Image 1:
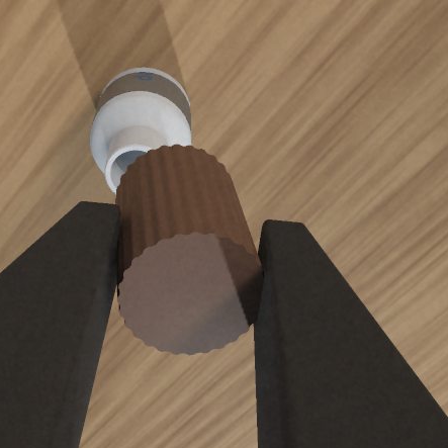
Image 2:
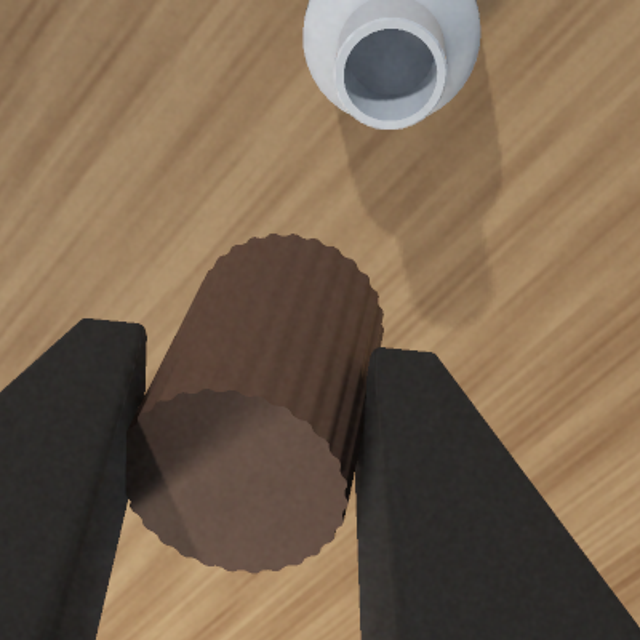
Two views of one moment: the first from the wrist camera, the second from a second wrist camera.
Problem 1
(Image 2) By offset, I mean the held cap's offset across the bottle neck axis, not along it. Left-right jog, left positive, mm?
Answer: -8.8 mm
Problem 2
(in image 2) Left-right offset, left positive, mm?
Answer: 8.8 mm
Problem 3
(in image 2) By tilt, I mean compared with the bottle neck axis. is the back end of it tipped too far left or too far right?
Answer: left
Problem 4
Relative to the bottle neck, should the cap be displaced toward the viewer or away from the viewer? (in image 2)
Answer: Toward the viewer
